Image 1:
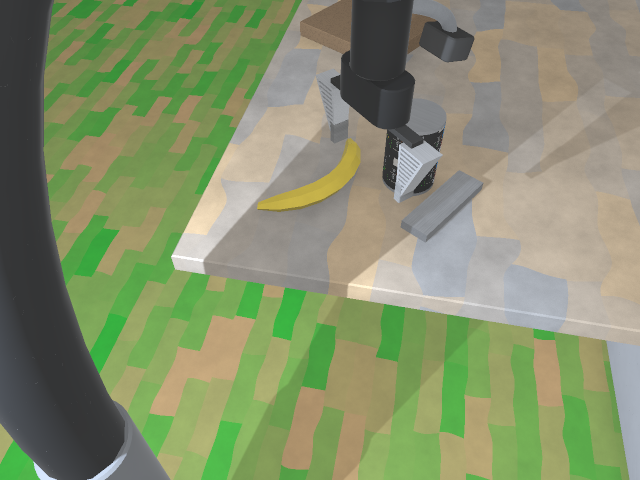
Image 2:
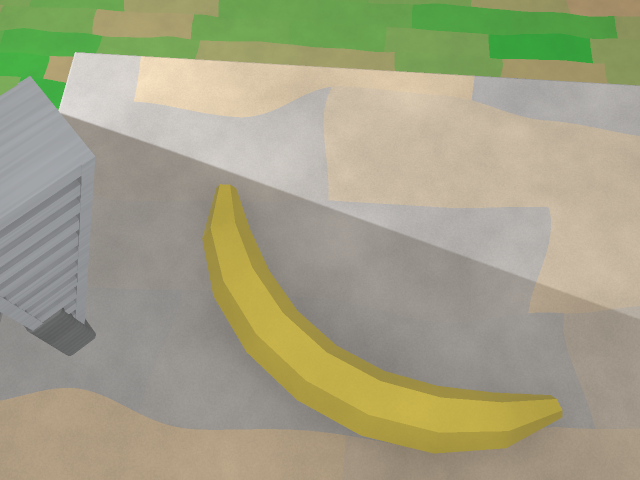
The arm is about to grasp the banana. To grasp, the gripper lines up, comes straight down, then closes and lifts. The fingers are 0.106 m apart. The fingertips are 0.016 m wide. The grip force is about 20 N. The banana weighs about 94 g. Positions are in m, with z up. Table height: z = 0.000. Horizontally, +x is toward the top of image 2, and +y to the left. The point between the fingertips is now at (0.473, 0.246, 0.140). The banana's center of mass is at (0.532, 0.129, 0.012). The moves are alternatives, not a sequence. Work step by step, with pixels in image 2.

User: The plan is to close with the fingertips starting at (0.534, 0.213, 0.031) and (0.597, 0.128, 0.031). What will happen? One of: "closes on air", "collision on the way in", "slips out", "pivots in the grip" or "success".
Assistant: Open fingertips: (141, 336) and (335, 204)
Their height above the table: 0.031 m
Way in: clear.
Between the pads: nothing. They close 0.006 m short of it.
Answer: closes on air

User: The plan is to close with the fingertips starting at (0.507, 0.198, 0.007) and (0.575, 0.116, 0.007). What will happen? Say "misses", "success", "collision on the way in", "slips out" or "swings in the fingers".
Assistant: Open fingertips: (183, 406) and (358, 265)
Their height above the table: 0.007 m
Way in: clear.
The fingers overlap it by 0.019 m from their tips.
Width at the pads: 0.030 m
Once gripped, the pads press on it head-on.
Weight: about 94 g
Center of mass: (333, 350), 0.030 m horizontally from the middle of where it's gripped
The pads can hold that.
Answer: success

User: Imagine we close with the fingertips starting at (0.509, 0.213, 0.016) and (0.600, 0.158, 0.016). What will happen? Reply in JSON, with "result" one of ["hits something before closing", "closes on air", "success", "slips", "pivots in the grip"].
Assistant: Open fingertips: (144, 399) and (273, 213)
Their height above the table: 0.016 m
Way in: clear.
The fingers overlap it by 0.010 m from their tips.
They meet a corner or a slope.
That's too steep for friction to hold.
Answer: {"result": "slips"}

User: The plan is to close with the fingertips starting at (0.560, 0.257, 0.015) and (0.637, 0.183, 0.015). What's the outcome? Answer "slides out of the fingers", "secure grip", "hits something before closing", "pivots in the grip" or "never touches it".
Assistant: Open fingertips: (65, 291) and (226, 149)
Their height above the table: 0.015 m
Way in: clear.
Between the pads: nothing. They close 0.010 m short of it.
Answer: never touches it
